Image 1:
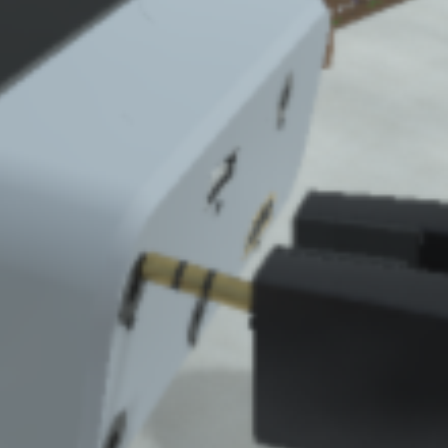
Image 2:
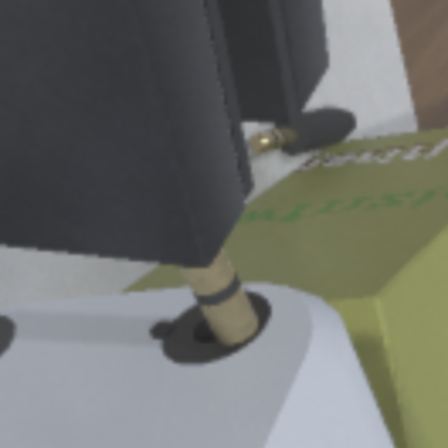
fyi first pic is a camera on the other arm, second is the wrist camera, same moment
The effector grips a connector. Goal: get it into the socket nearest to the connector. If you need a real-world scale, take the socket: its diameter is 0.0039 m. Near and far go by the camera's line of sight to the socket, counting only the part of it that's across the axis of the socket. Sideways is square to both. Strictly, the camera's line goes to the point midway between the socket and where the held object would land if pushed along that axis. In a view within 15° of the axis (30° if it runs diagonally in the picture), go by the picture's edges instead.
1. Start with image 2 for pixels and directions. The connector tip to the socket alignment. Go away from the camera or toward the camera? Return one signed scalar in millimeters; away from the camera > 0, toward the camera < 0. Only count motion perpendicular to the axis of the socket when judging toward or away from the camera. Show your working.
Image 2: tip at (239, 334), socket at (216, 327)
Image 1: tip at (142, 264), socket at (134, 288)
Let g be the gap along the axis, d the offset away from image 2's camera, and s the offset to the right in image 2
s ≈ 1.4 mm
In image 2 it looks -1.2 mm out along the axis: 0.86 g + 0.51 d = -1.2
In image 1 it looks -3.0 mm across the axis (down is positive): 0.93 d - 0.36 s = -3.0
Solving: g = 0.2 mm, d = -2.7 mm
Answer: 2.7
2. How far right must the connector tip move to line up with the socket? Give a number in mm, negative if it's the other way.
-1.4
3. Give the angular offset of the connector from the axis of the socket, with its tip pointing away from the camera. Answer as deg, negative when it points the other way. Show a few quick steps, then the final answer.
Tip at (239, 334)
10 mm back along its center line: (186, 227)
If it were straight, that would be at (188, 225)
The difference has a component of 1.3 px toward the camera
At about 6.65 px/mm, that's 1.3 / 6.65 = 0.2 mm
Its back end leans asin(0.2 / 10) = 1° that way, so its tip points away from the camera
Answer: 1
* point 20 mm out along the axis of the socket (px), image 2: (105, 97)
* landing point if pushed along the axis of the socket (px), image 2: (240, 336)
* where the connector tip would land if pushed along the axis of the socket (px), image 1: (141, 264)
